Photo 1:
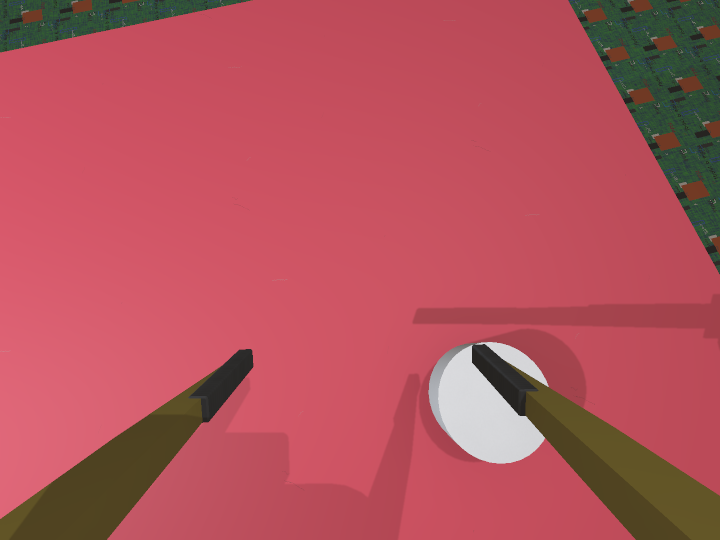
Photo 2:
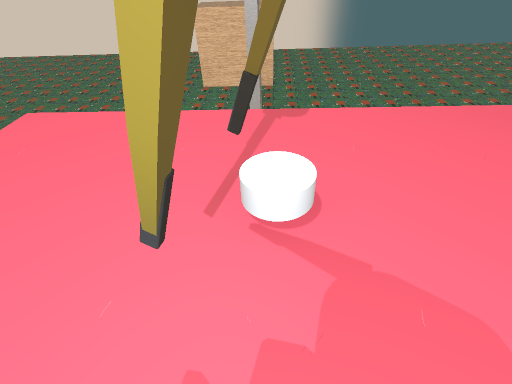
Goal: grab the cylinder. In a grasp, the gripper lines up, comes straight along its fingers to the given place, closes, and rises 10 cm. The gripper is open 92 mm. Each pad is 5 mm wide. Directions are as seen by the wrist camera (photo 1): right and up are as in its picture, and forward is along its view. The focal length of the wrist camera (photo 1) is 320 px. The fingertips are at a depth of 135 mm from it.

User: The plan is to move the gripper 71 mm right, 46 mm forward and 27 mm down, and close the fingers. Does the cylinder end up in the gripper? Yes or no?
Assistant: Yes
